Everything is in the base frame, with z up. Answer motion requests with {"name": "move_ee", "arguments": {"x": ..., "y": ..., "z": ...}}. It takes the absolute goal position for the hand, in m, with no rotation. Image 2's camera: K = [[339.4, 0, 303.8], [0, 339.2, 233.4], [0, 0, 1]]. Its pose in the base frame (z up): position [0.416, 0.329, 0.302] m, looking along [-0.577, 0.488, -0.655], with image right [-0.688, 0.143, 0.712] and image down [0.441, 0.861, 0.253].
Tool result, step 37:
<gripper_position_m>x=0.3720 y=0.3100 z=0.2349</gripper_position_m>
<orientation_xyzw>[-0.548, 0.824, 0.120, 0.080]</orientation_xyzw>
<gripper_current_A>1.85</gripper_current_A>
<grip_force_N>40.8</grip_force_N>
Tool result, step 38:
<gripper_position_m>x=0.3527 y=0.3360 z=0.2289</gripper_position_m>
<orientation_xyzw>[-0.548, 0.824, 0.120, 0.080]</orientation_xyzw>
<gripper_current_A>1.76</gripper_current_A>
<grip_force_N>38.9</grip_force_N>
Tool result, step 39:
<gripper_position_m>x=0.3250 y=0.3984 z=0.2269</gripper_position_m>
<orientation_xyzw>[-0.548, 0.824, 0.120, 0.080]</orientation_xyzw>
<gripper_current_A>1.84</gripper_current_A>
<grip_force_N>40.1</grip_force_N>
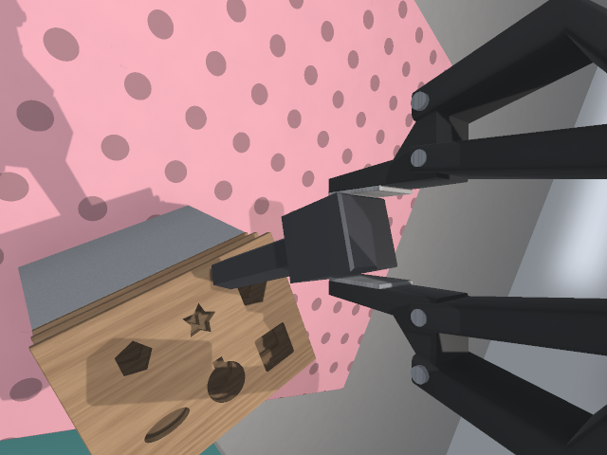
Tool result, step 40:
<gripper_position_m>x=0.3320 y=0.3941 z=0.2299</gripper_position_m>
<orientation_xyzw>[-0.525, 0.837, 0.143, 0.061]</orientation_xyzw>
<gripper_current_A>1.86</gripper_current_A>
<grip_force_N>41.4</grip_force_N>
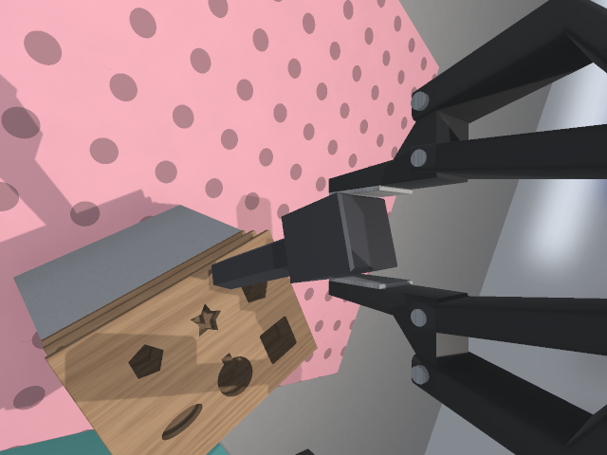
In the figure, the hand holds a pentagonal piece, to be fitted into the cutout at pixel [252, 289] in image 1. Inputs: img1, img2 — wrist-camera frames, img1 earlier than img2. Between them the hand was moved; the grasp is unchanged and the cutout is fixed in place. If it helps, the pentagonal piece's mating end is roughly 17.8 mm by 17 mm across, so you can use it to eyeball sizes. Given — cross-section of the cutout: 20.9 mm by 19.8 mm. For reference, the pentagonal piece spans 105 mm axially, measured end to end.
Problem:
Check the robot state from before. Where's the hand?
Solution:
x=0.3320 y=0.3941 z=0.2299
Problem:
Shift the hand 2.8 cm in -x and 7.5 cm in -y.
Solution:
{"name": "move_ee", "arguments": {"x": 0.3040, "y": 0.3191, "z": 0.2299}}
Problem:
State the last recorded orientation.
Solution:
[-0.525, 0.837, 0.143, 0.061]
